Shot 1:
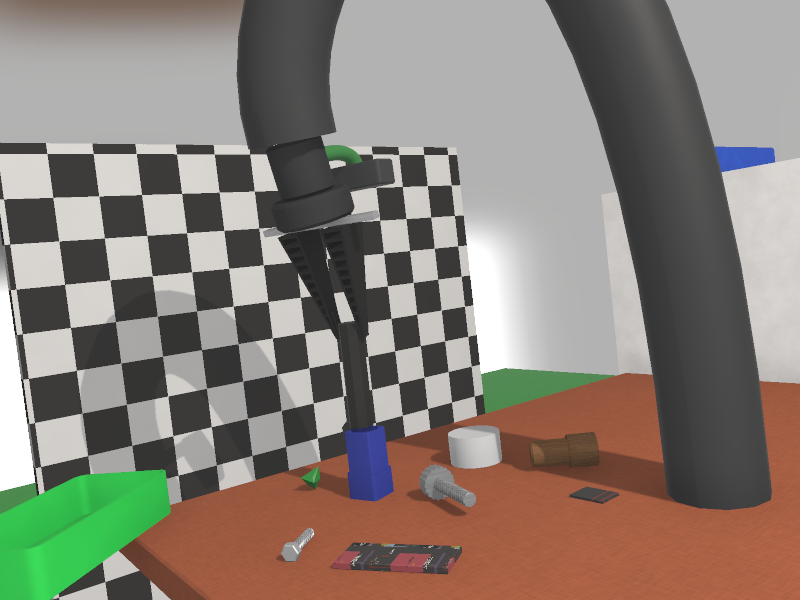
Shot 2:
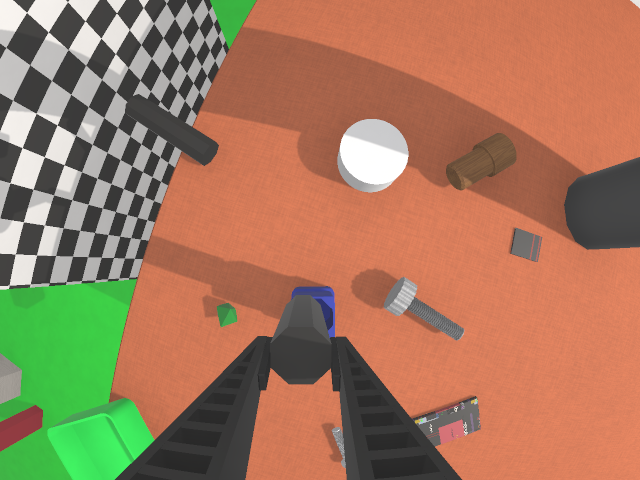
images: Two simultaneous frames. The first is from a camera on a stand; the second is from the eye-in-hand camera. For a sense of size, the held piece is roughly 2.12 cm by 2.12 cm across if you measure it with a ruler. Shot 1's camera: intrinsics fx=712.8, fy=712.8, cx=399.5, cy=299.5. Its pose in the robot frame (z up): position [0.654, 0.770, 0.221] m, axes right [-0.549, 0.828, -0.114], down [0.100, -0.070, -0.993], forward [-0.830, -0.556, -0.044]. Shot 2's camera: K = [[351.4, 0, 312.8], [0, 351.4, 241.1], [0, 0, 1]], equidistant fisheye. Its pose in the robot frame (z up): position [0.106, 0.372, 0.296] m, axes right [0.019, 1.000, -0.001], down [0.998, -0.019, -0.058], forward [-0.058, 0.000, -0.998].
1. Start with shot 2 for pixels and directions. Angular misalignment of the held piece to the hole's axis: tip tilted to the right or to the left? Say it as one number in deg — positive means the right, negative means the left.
-1
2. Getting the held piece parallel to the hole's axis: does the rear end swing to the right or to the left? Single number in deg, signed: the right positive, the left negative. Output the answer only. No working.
-1
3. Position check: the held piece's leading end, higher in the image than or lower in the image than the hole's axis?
higher
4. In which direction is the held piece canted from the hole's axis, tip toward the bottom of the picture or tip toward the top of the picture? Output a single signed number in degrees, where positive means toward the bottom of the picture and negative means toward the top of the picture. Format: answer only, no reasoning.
-1
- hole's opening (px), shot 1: [364, 429]
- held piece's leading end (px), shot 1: [361, 425]
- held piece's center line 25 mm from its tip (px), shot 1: [358, 399]
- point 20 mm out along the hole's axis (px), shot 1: [362, 407]
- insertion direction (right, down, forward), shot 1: [0.11, 0.99, 0.04]
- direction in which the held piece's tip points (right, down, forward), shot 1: [0.11, 0.99, 0.07]
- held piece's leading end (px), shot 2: [303, 311]
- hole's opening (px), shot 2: [313, 318]
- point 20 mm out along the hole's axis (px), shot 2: [313, 323]
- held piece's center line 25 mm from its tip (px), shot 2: [302, 319]
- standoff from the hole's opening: 2.1 mm
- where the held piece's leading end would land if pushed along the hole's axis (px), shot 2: [303, 311]
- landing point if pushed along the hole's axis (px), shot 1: [362, 427]
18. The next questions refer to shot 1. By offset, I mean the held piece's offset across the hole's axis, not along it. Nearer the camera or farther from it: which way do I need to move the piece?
Nearer the camera.
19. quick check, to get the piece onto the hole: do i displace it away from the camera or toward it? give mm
toward the camera, 7.1 mm
